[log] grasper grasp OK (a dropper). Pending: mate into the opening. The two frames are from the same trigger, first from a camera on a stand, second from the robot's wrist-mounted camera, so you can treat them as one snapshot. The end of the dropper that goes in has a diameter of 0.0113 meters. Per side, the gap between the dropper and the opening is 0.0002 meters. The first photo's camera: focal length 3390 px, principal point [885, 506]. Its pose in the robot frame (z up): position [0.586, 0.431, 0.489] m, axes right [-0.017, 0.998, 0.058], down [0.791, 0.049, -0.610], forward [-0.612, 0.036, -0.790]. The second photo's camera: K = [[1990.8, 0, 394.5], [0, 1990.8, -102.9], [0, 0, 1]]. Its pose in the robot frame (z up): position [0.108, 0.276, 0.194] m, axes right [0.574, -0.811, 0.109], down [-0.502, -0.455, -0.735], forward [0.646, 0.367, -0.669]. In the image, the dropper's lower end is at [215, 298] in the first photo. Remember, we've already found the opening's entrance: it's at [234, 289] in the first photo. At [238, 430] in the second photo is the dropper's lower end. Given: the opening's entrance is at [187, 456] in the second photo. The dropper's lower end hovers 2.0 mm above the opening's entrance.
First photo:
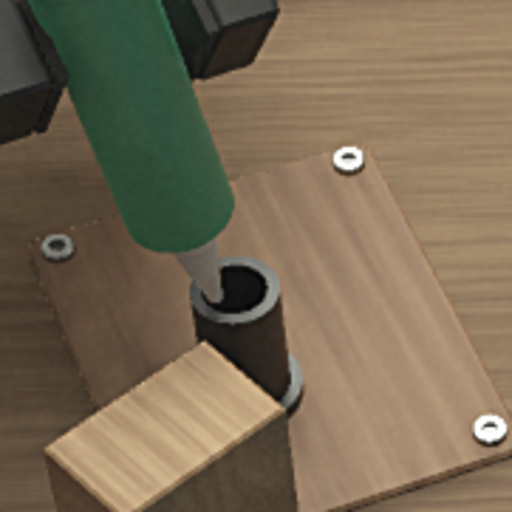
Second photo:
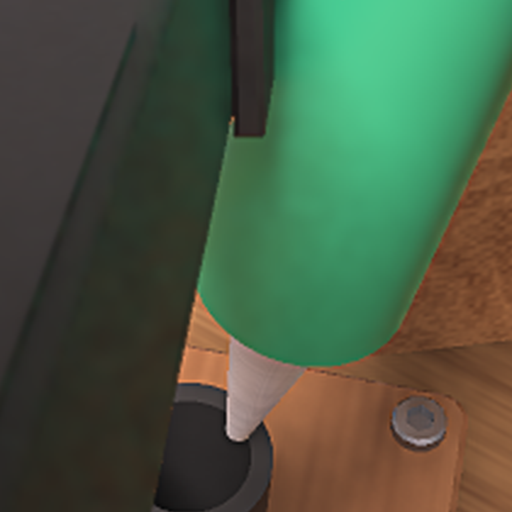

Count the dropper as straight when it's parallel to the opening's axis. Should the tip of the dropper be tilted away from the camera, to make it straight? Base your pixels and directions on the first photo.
No
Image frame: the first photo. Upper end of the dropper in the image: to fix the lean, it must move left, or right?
right
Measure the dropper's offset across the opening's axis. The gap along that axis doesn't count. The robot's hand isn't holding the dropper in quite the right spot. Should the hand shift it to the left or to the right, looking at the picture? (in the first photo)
It should shift it to the right.
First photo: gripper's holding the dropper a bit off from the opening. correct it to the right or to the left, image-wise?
to the right
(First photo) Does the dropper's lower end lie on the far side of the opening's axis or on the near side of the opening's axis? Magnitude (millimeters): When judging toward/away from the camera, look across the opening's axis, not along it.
Near side, 3.3 mm
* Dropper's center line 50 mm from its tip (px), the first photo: [141, 116]
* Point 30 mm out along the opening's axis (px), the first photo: [218, 172]
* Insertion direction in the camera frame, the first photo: [-0.06, 0.61, 0.79]
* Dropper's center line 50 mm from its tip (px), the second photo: [377, 79]
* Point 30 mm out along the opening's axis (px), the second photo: [202, 255]
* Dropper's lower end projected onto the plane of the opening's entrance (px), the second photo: [236, 442]
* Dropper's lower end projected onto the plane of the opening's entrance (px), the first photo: [216, 305]
